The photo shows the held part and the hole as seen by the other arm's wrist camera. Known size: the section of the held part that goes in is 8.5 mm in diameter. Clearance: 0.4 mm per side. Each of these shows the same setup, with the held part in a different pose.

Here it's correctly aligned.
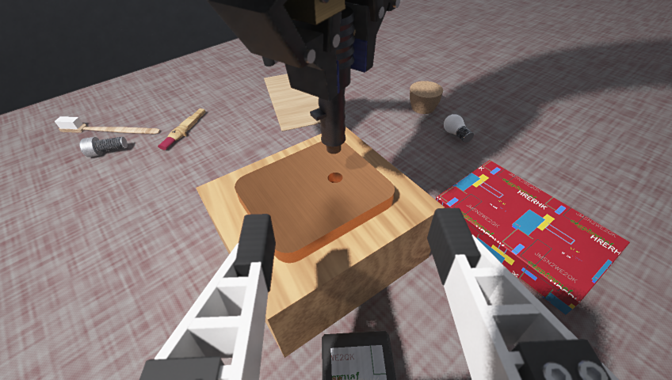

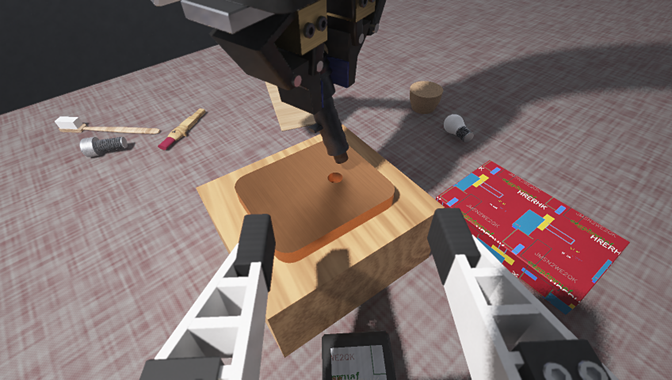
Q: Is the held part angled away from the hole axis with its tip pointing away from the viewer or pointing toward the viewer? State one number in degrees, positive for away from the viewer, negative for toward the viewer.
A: -11
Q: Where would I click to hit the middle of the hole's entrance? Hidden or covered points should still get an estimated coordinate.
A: (335, 177)

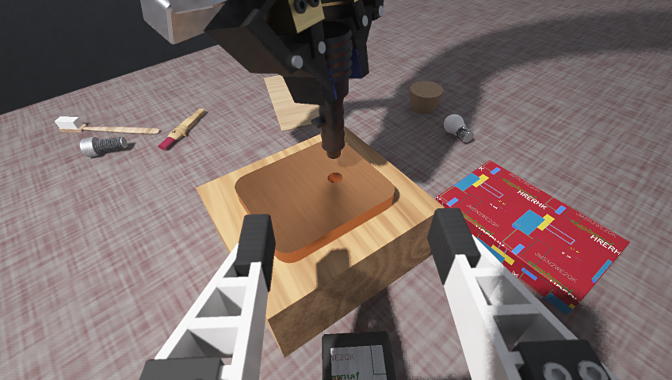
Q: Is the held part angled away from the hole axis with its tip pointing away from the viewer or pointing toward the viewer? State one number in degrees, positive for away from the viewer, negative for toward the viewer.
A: -1
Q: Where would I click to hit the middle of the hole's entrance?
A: (335, 177)

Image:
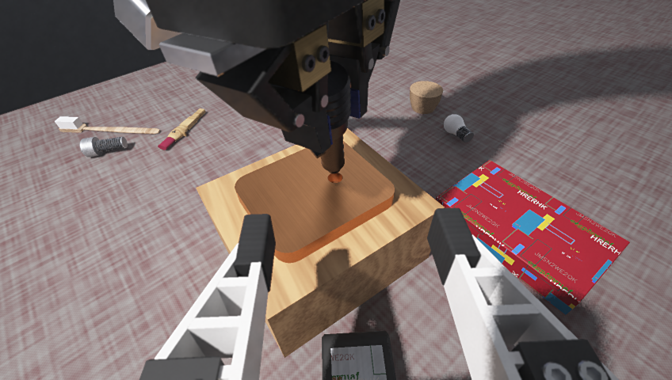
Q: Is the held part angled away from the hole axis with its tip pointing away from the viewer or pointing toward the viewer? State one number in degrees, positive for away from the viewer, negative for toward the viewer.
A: 17
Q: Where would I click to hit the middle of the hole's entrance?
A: (335, 177)

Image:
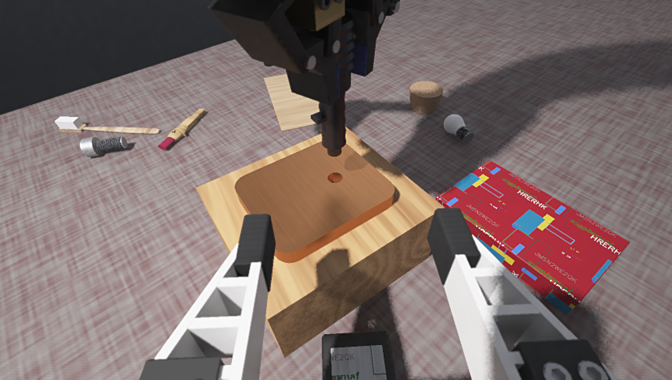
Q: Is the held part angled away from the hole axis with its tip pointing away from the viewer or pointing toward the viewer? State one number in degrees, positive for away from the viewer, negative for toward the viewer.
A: 0
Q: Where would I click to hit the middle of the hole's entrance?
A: (335, 177)

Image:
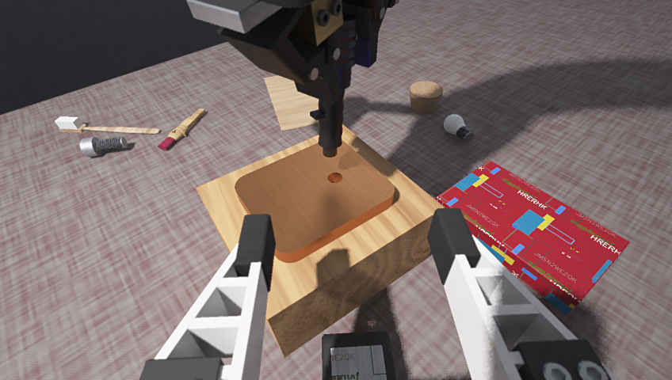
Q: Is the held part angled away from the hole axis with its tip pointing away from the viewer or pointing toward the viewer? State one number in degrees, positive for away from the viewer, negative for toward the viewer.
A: -8
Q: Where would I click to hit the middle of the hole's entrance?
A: (335, 177)
